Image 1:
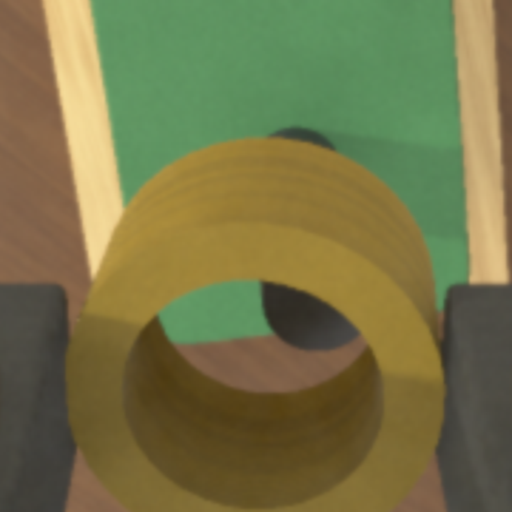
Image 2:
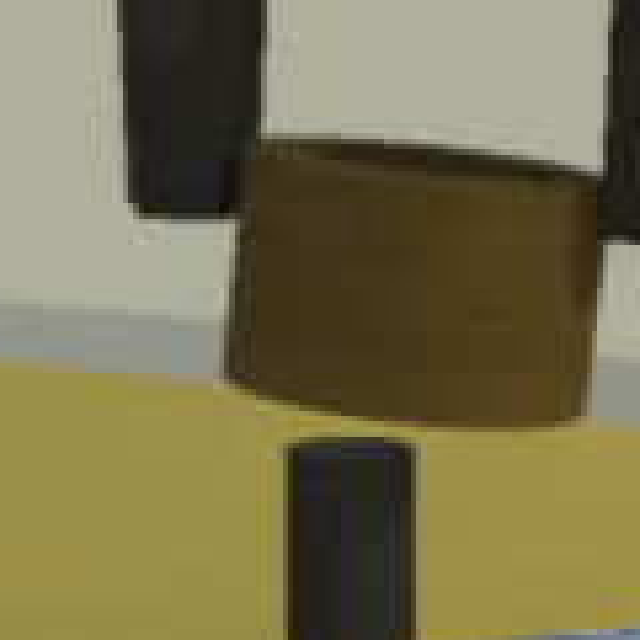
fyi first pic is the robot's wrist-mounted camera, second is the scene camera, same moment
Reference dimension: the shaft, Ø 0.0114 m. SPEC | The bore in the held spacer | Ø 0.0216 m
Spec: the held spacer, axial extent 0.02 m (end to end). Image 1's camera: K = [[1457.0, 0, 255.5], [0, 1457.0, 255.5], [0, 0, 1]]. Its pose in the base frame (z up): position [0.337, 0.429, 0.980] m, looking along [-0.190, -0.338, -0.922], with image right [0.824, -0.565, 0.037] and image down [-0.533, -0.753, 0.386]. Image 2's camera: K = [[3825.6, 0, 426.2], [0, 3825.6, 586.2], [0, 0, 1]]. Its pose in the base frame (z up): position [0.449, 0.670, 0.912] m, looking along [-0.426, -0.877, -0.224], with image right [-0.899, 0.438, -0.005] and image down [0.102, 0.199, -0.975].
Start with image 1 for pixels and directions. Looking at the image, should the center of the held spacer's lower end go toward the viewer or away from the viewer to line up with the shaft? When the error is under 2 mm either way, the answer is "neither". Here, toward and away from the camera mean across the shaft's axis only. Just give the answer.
Away
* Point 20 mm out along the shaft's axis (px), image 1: (337, 396)
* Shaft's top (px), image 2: (349, 448)
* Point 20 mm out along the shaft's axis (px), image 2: (347, 218)
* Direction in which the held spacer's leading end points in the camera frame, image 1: [0.07, -0.41, 0.91]
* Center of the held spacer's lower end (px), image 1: (267, 293)
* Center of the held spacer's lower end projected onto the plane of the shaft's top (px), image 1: (265, 270)

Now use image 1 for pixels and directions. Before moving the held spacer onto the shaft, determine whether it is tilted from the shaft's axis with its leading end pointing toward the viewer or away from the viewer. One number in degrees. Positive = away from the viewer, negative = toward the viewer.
-1

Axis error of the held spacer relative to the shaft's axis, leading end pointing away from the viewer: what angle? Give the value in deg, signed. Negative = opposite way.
-1

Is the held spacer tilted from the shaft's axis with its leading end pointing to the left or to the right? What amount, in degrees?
6° right

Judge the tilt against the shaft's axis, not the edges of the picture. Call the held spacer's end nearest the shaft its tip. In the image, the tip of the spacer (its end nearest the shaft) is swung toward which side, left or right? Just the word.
right
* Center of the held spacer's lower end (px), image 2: (404, 393)
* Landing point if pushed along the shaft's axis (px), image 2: (404, 456)
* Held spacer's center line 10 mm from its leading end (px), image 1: (260, 342)
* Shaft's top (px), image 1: (319, 300)

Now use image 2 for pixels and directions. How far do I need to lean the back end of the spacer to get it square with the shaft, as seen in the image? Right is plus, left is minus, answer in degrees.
-6°
